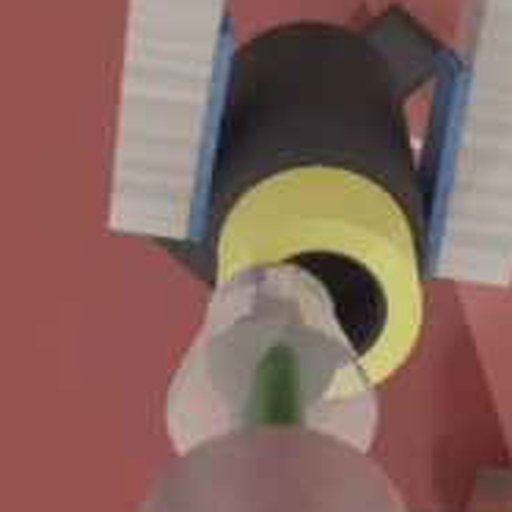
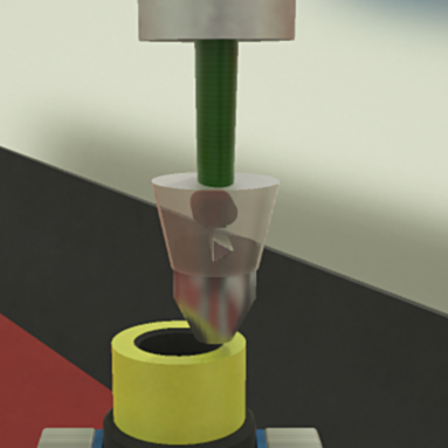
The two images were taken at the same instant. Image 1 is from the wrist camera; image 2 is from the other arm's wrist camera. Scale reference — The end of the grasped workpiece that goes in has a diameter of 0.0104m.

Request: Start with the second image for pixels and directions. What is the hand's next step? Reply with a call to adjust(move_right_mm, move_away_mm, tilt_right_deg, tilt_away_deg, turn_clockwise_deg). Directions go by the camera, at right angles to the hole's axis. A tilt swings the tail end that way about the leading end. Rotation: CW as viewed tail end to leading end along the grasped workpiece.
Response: adjust(-4.7, 2.2, 0, 1, 0)
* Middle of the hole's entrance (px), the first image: (319, 311)
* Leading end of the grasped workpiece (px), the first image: (270, 287)
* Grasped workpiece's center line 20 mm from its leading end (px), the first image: (271, 410)
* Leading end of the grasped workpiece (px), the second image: (214, 337)
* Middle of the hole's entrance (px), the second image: (178, 341)
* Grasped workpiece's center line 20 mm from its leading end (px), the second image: (215, 184)
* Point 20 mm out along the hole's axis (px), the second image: (177, 191)
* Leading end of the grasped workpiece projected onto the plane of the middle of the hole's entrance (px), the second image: (214, 346)
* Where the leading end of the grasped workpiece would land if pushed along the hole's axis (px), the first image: (270, 280)
